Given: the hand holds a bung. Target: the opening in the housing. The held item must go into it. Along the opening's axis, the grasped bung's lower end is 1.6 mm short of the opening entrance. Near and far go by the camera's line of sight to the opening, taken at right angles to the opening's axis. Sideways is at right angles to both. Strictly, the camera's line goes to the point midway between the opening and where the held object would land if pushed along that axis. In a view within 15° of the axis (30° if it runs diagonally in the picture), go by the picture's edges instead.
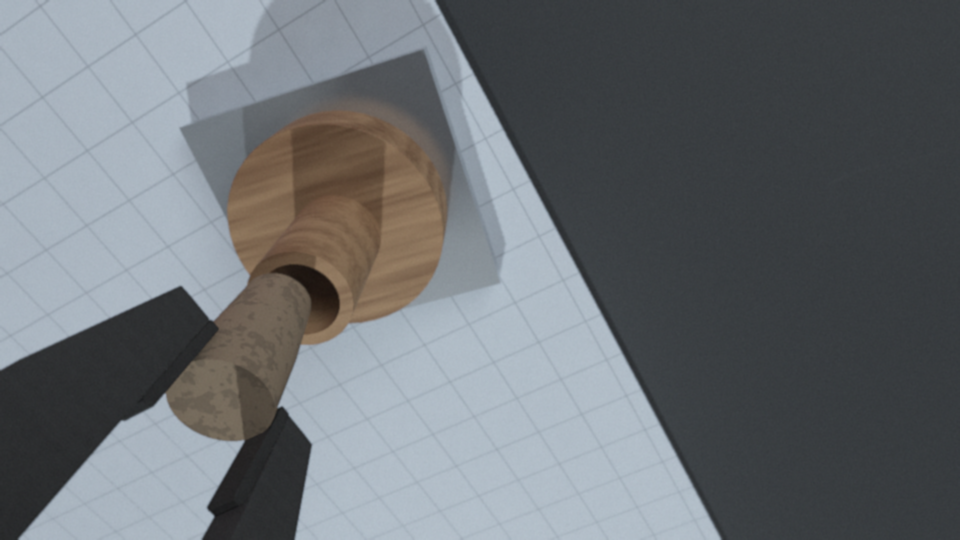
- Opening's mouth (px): (299, 300)
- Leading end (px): (278, 301)
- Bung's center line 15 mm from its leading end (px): (244, 360)
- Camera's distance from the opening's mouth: 10.2 cm
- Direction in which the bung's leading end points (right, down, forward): [0.00, -0.49, 0.87]
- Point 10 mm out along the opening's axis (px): (280, 333)
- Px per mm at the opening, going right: 6.4
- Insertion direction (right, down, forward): [0.00, -0.44, 0.90]
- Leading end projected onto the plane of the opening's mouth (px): (281, 296)
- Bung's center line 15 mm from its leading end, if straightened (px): (242, 355)

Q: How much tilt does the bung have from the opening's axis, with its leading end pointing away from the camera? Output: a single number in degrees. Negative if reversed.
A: -3

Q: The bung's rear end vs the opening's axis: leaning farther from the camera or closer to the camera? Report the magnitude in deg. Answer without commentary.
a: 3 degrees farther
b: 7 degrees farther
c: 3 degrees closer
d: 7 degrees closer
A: a

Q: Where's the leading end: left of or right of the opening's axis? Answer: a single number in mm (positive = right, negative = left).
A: -2.7

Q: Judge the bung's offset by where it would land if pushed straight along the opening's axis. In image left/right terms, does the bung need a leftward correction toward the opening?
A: No
